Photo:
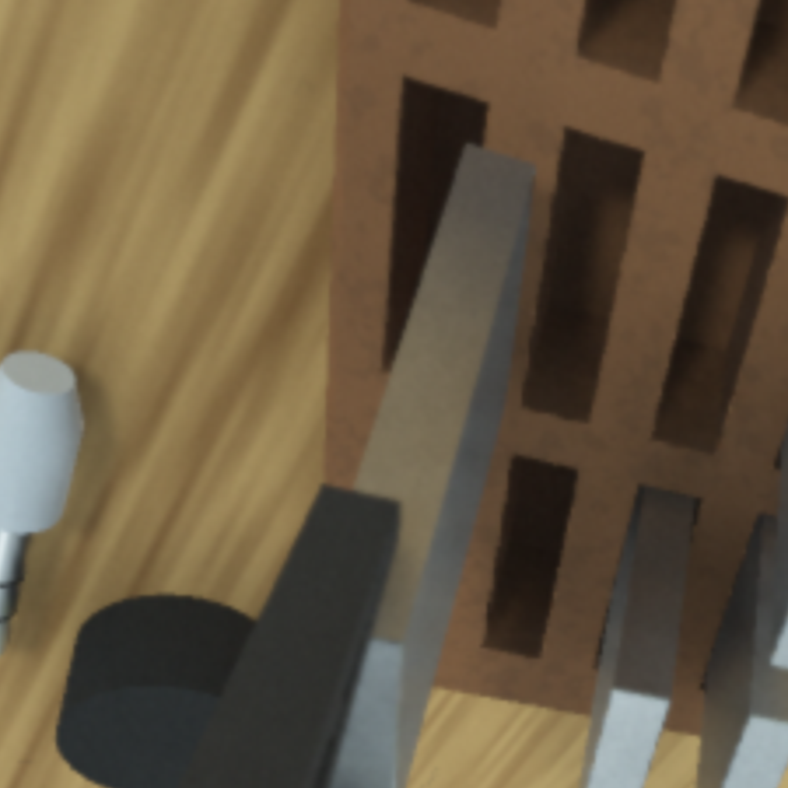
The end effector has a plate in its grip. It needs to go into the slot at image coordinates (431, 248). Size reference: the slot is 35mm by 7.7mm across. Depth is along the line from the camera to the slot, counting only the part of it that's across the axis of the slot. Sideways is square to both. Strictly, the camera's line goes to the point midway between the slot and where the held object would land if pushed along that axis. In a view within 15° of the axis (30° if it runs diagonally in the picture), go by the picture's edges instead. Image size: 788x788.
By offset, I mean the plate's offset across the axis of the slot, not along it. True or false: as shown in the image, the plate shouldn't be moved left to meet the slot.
False
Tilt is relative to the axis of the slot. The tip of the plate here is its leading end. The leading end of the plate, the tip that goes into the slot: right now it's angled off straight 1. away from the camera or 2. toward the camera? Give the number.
2
